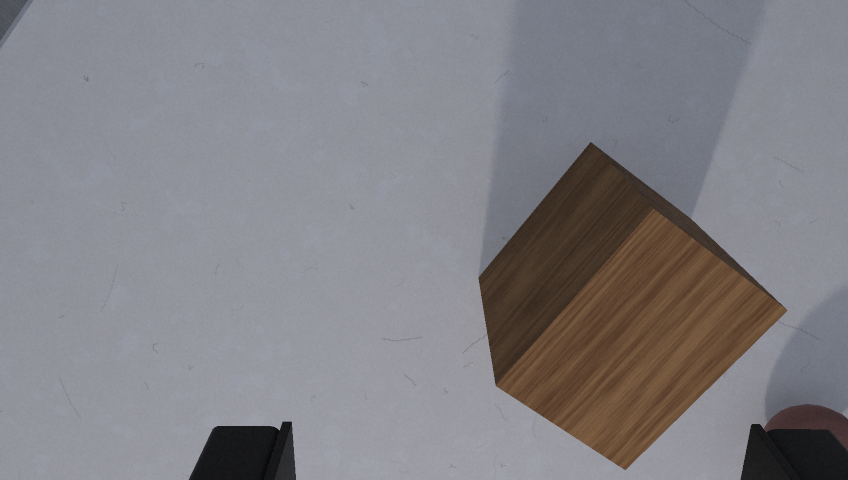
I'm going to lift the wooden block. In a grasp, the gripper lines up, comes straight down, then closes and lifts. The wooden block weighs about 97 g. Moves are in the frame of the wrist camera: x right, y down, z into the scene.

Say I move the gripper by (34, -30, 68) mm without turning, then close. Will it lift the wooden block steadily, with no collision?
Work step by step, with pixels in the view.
Open fingertips: (458, 290) and (753, 291)
Their height above the table: 33 mm
Way in: clear.
The fingers overlap it by 34 mm from their tips.
Width at the pads: 67 mm
Once gripped, the pads press on it head-on.
Weight: about 97 g
Center of mass: (606, 291), 0 mm horizontally from the middle of where it's gripped
The pads can hold that.
Answer: Yes

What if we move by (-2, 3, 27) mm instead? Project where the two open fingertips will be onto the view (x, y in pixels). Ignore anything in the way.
(309, 446) and (679, 448)

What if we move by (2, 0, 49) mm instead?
(339, 411) and (665, 413)

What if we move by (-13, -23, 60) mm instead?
(287, 317) and (594, 319)
